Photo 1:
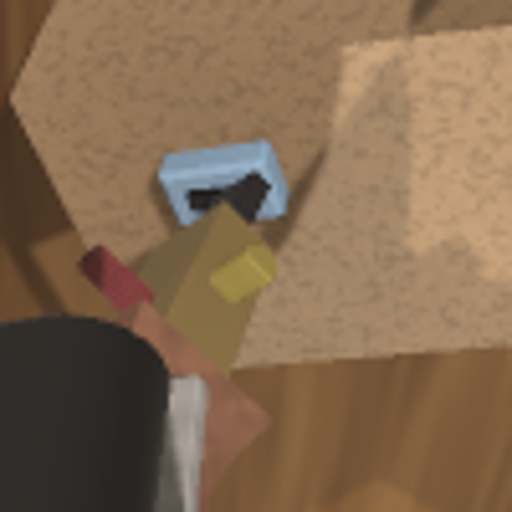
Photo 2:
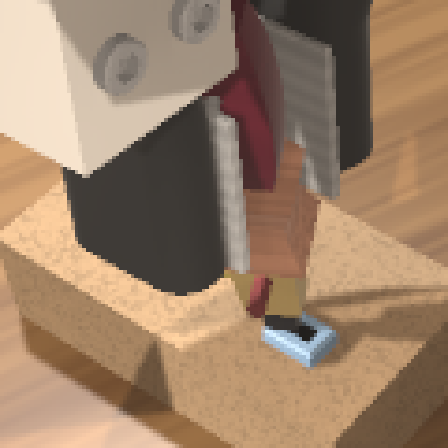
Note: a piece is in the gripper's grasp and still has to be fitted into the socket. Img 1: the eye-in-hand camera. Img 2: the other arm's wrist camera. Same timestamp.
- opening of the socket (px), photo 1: (220, 198)
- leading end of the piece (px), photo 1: (242, 190)
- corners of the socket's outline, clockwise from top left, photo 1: (185, 192), (246, 184), (254, 205), (194, 212)
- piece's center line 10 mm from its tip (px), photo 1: (192, 294)
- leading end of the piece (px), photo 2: (283, 324)
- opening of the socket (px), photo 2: (299, 328)
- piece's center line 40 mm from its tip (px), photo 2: (229, 110)
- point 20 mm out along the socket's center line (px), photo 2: (283, 208)
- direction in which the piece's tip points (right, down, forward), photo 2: [-0.01, 0.52, 0.86]
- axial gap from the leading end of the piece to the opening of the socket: 0.3 mm
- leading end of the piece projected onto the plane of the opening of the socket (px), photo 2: (283, 325)
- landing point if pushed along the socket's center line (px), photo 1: (243, 187)
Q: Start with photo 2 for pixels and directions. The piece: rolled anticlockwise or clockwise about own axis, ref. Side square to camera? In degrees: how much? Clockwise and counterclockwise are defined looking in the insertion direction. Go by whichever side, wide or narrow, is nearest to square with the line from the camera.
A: Hard to tell from this view: probably between 29.0 degrees clockwise and 4.0 degrees anticlockwise. A closer look or another angle would help.
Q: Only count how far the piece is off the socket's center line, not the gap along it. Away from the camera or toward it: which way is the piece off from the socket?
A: away
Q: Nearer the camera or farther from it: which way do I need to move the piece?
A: Nearer the camera.
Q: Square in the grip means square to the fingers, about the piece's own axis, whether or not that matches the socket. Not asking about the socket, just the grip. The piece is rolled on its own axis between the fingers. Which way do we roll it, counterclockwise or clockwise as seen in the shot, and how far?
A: Clockwise, 29.2°
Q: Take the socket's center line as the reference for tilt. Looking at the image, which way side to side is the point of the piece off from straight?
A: Right
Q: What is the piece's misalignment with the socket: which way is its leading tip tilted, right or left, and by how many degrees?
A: Right, 2.8 degrees
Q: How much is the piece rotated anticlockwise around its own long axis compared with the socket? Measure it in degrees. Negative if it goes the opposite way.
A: 28.2
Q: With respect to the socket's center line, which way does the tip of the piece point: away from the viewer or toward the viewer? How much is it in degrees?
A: away, 8.6 degrees
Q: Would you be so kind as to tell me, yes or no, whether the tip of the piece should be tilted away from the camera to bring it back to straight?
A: No
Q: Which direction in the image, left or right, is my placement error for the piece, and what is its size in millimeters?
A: Left, 1.7 mm
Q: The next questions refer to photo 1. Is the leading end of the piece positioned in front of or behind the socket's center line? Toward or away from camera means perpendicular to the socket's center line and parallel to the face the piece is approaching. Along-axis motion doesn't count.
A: in front
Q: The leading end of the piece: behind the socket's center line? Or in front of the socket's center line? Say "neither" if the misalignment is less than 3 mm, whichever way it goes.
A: neither
